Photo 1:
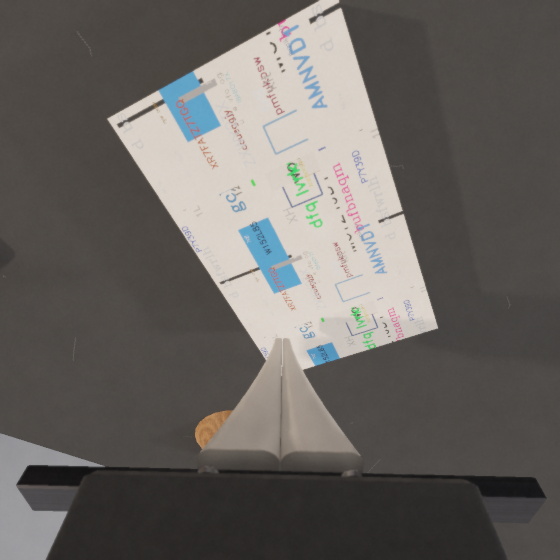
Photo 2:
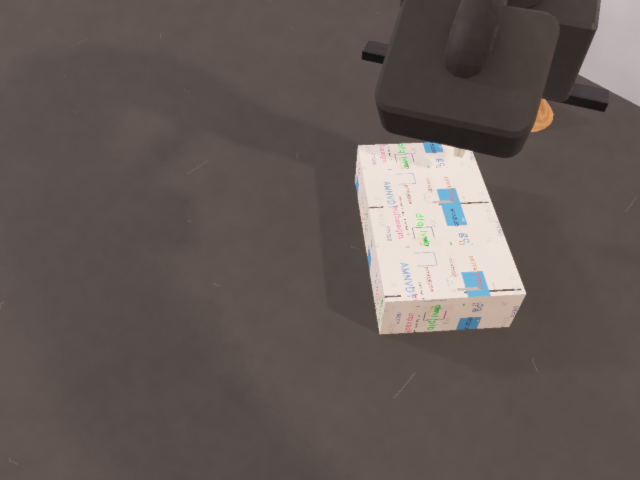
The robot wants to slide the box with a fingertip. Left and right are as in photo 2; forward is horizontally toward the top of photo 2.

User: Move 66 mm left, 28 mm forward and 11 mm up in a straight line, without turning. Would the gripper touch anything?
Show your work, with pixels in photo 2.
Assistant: Path of the gripper's tip: (458, 154) to (350, 111)
Height above the table: 51 mm to 62 mm
Nothing is in the way.
Answer: No.
